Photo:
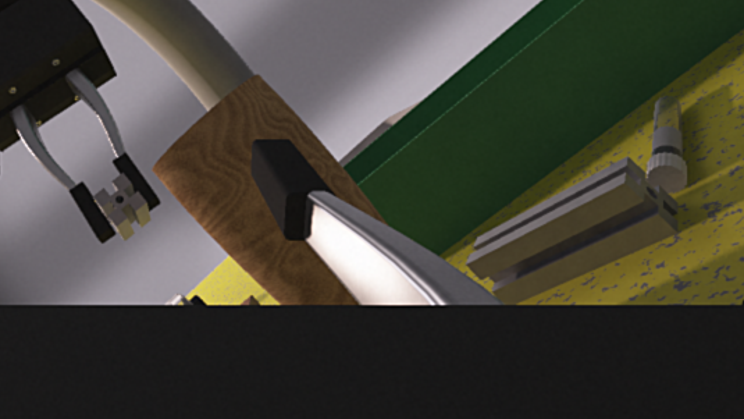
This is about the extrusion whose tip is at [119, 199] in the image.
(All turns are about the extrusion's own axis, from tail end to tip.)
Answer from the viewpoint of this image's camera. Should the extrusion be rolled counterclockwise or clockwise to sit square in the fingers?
clockwise

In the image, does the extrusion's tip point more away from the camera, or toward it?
toward

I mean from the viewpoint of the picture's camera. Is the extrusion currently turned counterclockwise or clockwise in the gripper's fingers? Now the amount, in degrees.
counterclockwise, 5 degrees
